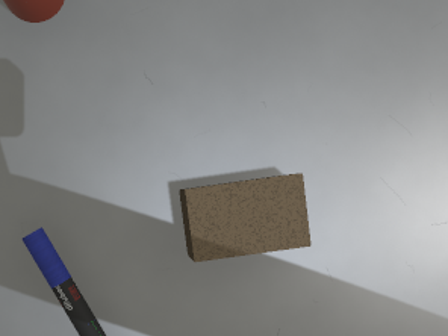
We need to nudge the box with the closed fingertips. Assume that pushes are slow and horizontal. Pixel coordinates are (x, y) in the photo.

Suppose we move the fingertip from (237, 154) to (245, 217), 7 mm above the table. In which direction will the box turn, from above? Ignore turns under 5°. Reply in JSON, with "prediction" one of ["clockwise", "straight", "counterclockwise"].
{"prediction": "clockwise"}
